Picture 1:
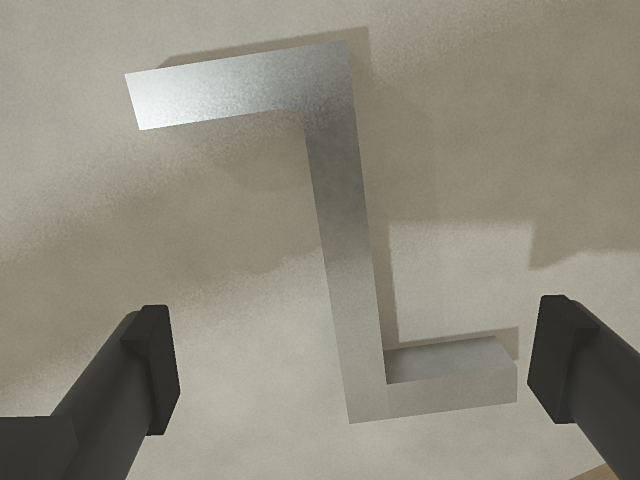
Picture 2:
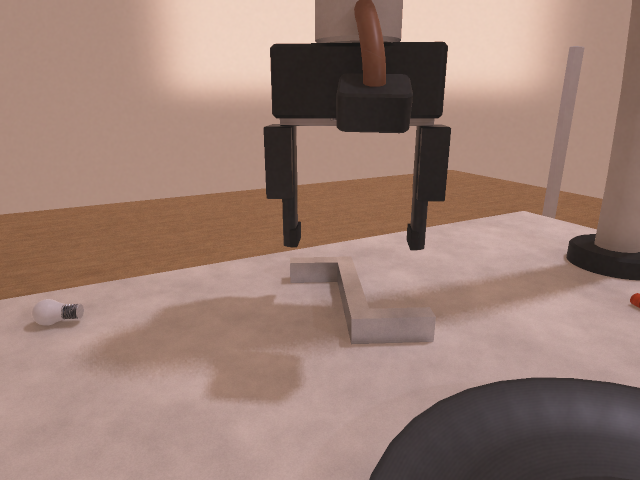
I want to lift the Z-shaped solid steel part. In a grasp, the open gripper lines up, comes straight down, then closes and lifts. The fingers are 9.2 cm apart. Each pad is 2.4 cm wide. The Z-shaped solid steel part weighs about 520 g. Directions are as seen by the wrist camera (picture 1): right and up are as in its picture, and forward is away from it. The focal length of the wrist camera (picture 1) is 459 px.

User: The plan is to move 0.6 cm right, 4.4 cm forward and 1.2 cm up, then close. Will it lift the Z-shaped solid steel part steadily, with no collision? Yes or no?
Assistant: Yes
